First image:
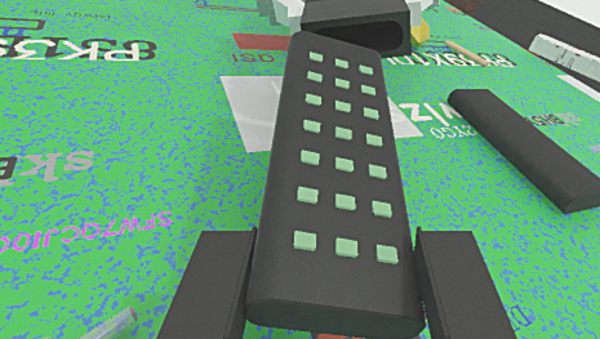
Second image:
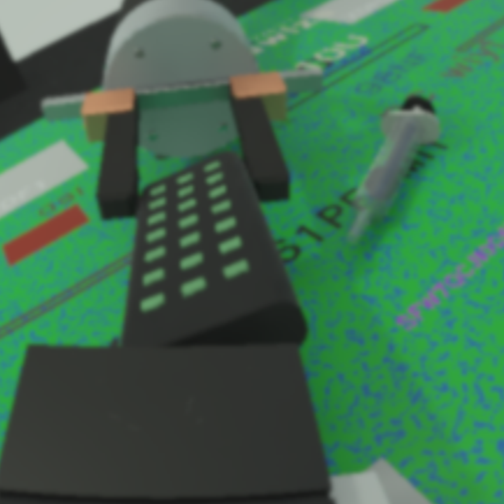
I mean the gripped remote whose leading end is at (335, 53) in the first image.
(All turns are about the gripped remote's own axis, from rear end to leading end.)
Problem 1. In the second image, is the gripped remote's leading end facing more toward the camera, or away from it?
Toward

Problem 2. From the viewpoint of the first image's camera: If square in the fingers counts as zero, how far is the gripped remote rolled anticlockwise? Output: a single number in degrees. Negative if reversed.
-18.1

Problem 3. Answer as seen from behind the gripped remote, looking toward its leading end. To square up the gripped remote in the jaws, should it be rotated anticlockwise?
Yes

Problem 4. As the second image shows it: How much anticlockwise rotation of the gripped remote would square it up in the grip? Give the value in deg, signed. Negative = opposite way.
-18.1

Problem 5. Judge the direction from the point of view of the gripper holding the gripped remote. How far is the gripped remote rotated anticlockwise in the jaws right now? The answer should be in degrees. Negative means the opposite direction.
-18.1
